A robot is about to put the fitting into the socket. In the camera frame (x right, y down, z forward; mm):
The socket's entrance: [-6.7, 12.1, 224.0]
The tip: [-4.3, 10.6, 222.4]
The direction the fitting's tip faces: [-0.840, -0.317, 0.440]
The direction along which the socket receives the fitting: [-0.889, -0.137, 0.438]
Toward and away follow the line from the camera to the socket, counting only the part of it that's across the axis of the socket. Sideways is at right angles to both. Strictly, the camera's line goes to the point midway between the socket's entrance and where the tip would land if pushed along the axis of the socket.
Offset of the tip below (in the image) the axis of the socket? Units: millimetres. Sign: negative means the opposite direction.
-1.9
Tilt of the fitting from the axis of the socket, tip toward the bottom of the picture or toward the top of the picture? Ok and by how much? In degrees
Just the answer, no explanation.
up, 11°
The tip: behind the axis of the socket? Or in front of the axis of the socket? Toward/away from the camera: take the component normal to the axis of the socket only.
in front
